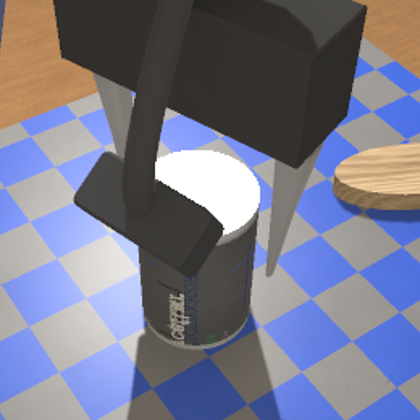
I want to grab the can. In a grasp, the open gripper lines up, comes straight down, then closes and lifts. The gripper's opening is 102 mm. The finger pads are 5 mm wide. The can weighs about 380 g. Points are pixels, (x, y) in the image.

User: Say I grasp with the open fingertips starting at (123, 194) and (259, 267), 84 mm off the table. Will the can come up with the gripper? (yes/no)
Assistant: yes
